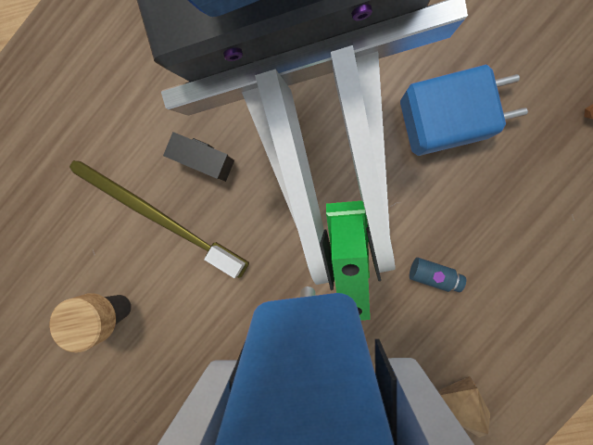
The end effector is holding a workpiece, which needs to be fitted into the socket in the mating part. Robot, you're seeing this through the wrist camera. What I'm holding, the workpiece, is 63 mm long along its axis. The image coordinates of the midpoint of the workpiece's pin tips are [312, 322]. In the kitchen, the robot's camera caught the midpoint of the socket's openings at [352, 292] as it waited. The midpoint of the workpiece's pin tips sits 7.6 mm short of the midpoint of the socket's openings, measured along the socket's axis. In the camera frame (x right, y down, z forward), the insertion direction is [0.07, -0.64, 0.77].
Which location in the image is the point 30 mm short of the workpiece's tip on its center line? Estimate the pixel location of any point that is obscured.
[314, 403]
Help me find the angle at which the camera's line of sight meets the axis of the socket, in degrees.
51 degrees
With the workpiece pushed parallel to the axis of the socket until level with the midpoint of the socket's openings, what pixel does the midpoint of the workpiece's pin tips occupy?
[313, 300]
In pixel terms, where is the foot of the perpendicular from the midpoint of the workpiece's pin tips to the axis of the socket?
[354, 313]
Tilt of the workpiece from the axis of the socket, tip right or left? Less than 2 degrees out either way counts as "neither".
Left
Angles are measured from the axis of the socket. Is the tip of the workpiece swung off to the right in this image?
No.
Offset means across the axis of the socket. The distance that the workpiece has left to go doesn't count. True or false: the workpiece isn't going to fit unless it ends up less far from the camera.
True
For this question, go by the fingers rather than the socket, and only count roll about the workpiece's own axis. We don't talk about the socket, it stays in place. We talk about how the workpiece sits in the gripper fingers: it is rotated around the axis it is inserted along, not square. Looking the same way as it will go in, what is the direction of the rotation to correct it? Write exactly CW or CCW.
CW
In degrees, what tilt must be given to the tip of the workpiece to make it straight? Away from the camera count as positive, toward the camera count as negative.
-24°
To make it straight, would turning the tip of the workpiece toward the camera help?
Yes
